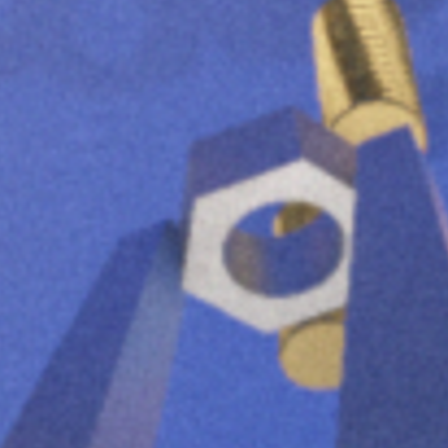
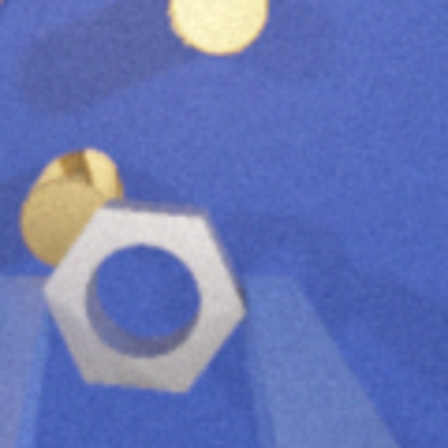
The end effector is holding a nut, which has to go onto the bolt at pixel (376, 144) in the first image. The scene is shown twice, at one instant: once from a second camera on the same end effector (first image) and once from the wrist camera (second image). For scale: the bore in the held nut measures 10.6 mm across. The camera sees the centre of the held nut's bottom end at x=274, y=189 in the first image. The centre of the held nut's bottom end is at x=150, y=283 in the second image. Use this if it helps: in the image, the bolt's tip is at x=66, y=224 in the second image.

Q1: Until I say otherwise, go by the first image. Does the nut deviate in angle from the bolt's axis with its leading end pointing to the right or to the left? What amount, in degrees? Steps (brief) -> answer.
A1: Leading end at x=274, y=189
10 mm back along its center line: x=286, y=261
If it were straight, that would be at x=276, y=260
The difference has a component of 9.5 px to the right
At about 12.04 px/mm, that's 9.5 / 12.04 = 0.8 mm
Its back end leans asin(0.8 / 10) = 5° that way, so its leading end points to the left
Answer: left, 5 degrees
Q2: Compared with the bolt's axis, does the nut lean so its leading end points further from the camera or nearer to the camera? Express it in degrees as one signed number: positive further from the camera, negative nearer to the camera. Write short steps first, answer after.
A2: Leading end at x=274, y=189
10 mm back along its center line: x=286, y=261
If it were straight, that would be at x=276, y=260
The difference has a component of 2.3 px further from the camera
At about 9.46 px/mm, that's 2.3 / 9.46 = 0.2 mm
Its back end leans asin(0.2 / 10) = 1° that way, so its leading end points nearer to the camera
Answer: -1
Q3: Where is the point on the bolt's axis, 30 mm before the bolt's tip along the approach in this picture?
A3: x=409, y=367
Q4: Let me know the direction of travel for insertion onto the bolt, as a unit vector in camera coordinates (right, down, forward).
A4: [-0.10, -0.55, 0.83]
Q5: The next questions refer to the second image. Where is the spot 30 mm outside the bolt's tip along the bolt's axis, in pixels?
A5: x=33, y=296
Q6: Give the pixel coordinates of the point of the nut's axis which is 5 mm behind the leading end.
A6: x=146, y=293
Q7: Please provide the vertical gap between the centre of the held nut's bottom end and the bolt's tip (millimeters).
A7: 7.1 mm
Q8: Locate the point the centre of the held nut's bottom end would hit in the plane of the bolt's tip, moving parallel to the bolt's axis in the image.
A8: x=151, y=267
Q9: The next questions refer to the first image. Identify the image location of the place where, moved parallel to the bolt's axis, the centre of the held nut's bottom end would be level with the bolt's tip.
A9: x=272, y=143
